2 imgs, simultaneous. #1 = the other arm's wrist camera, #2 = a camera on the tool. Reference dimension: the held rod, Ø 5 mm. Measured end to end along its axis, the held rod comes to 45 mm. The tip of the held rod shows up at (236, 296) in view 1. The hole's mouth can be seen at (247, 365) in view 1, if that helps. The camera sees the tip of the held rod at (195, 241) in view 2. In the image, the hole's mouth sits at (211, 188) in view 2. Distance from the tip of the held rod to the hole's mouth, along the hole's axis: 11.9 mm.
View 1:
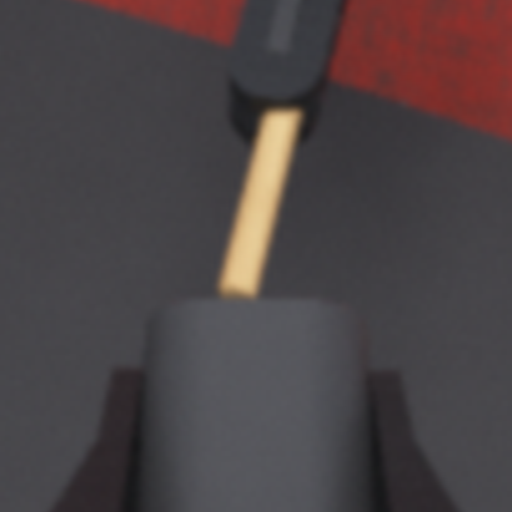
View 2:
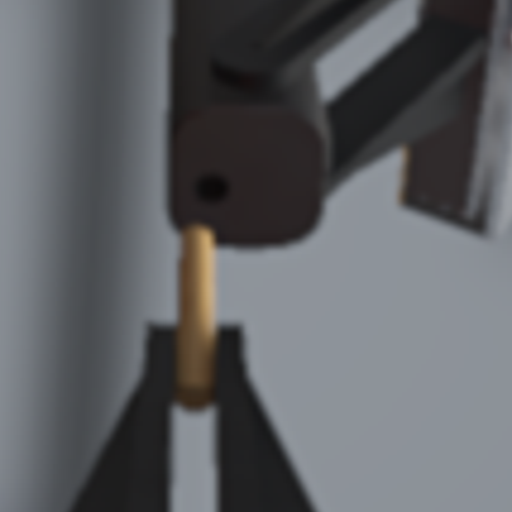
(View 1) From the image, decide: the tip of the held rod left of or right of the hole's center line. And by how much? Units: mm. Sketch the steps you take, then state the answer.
Tip at (236, 296), hole at (247, 365)
Gap along the axis ≈ 11.9 mm
Pushed straight in, it lands at (235, 374)
Its miss has a component of 12.0 px left
Scale that way ≈ 7.58 px/mm
Offset = 12.0 / 7.58 = 1.6 mm
So: left, 1.6 mm

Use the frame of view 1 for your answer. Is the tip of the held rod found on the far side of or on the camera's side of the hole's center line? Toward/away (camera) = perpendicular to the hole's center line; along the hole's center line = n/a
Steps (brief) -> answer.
View 1: tip at (236, 296), hole at (247, 365)
View 2: tip at (195, 241), hole at (211, 188)
Let g be the gap along the axis, d the offset away from view 1's camera, and s the offset to the right in view 1
s ≈ -1.6 mm
In view 1 it looks 9.4 mm out along the axis: 0.89 g - 0.46 d = 9.4
In view 2 it looks -2.7 mm across the axis (right is positive): -1.0 d + 0.02 s = -2.7
Solving: g = 11.9 mm, d = 2.7 mm
So: far side

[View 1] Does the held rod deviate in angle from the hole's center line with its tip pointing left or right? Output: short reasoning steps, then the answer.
Tip at (236, 296)
30 mm back along its center line: (280, 124)
If it were straight, that would be at (239, 119)
The difference has a component of 41.1 px right
At about 6.71 px/mm, that's 41.1 / 6.71 = 6.1 mm
Its tail end leans asin(6.1 / 30) = 12° that way, so its tip points left
So: left
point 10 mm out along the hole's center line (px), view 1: (247, 298)
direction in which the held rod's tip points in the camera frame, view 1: [-0.20, 0.84, -0.51]
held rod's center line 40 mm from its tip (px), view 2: (194, 376)
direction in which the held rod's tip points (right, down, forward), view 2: [0.01, -0.40, 0.92]
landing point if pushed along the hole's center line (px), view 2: (195, 196)
